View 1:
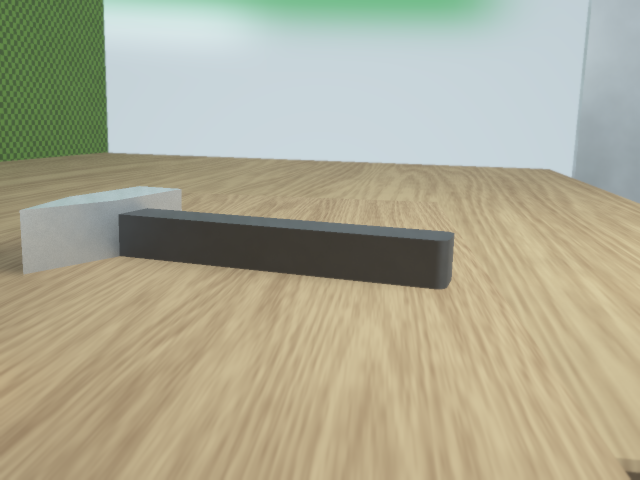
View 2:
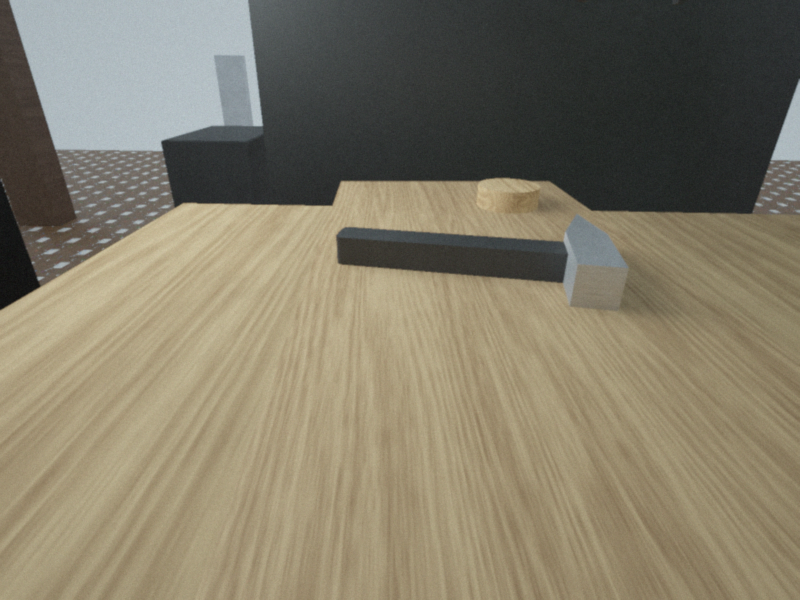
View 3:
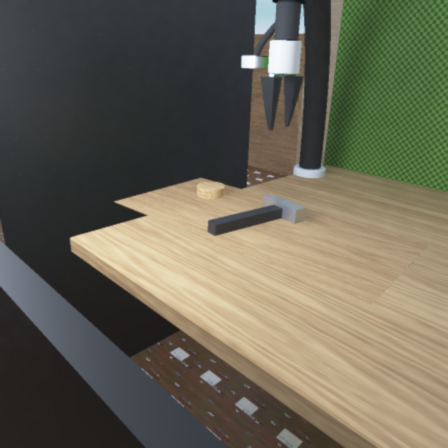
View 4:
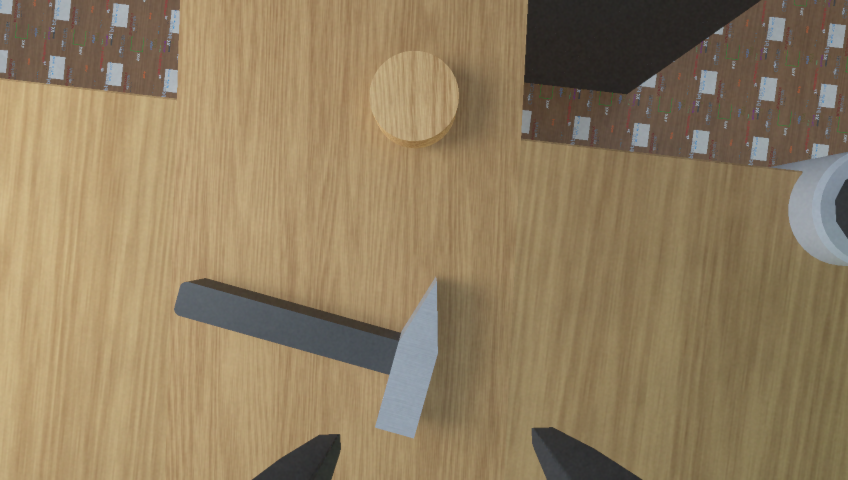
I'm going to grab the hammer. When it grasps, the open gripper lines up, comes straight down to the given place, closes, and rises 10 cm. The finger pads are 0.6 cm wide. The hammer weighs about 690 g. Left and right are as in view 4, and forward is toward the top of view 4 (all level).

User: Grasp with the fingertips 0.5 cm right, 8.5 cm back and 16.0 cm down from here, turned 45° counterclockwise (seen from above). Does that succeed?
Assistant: No.
